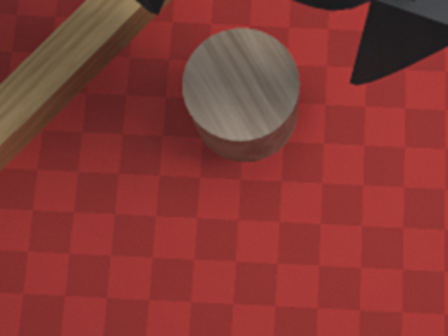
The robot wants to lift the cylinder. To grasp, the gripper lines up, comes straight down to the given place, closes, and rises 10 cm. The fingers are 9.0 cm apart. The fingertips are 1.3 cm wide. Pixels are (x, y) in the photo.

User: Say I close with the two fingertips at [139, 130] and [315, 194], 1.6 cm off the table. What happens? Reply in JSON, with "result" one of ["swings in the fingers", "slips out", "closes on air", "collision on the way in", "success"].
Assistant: {"result": "slips out"}
